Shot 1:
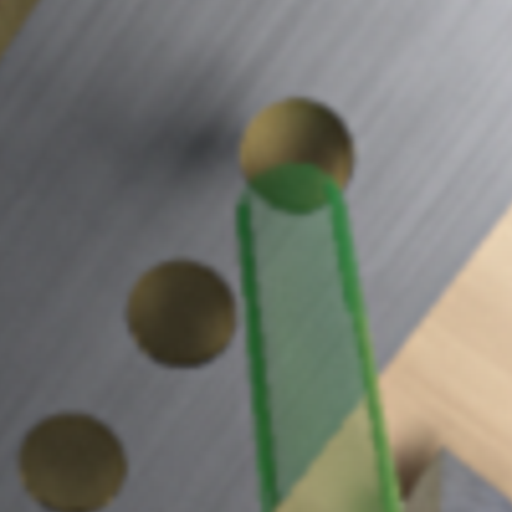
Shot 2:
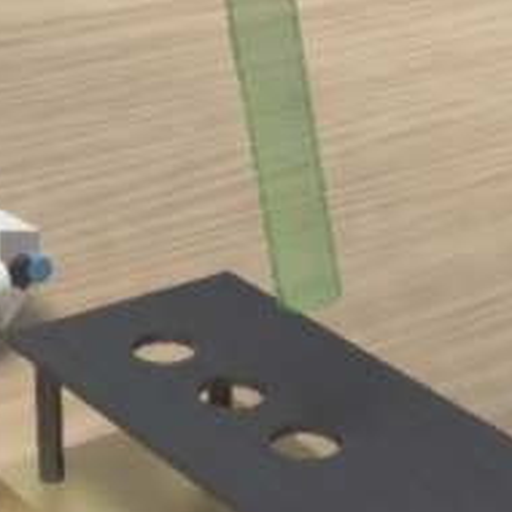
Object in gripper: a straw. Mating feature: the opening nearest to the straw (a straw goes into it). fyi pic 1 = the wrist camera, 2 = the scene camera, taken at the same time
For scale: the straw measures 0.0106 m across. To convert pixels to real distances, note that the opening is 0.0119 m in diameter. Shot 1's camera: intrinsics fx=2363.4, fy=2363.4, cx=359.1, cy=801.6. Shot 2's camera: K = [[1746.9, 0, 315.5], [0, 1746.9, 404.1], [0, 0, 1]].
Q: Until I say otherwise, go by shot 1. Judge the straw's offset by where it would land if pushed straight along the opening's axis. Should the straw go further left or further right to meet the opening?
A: right
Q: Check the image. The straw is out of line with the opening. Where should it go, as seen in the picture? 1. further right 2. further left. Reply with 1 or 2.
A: 1
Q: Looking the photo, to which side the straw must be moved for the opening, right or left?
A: Right
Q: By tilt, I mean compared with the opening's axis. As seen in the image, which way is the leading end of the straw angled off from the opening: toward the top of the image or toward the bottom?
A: top
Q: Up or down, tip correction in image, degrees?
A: Down 11°
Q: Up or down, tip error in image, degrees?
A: Up 11°
